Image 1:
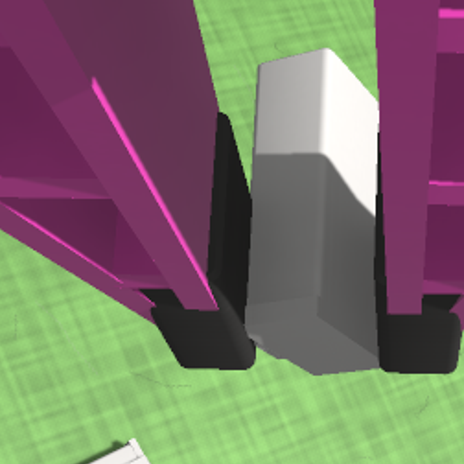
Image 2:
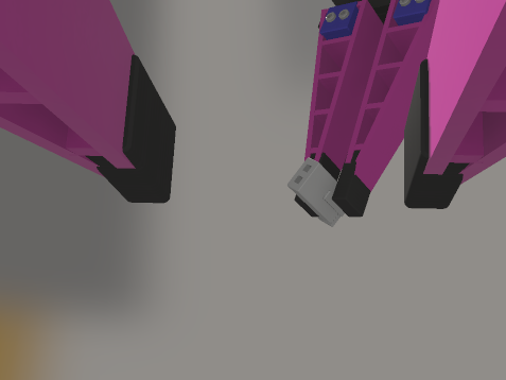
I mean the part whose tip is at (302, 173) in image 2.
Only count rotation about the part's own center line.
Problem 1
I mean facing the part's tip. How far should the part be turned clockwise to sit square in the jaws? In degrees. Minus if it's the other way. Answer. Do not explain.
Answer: -24
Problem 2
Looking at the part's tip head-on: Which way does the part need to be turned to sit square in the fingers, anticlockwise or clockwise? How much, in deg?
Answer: anticlockwise, 24°
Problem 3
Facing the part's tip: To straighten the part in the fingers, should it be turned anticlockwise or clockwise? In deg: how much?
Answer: anticlockwise, 24°
